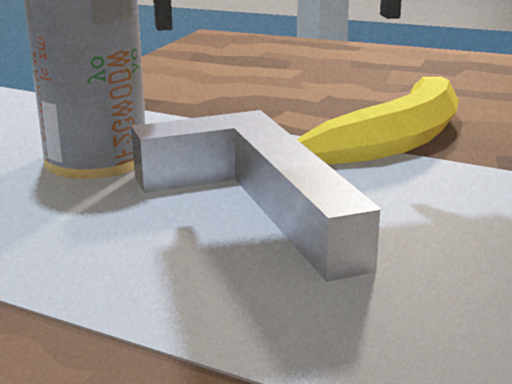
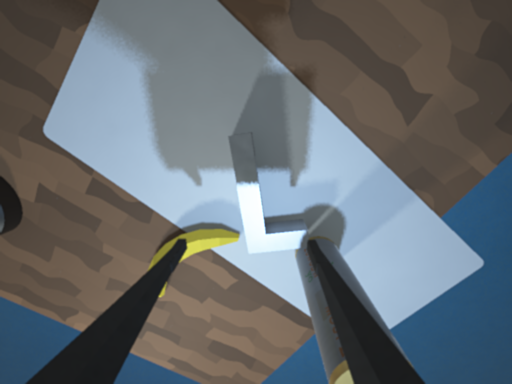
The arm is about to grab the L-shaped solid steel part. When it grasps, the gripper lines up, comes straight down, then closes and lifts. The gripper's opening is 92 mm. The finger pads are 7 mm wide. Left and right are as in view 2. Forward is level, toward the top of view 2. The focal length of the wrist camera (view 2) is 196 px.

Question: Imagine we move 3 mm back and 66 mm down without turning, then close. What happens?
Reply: It's held firmly, and lifts cleanly.

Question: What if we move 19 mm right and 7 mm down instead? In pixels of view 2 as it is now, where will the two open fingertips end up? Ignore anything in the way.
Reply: (213, 239) and (328, 240)

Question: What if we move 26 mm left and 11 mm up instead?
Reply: (145, 251) and (273, 253)

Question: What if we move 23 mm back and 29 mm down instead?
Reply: (200, 247) and (297, 248)

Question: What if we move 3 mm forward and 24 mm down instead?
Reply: (196, 225) and (300, 226)
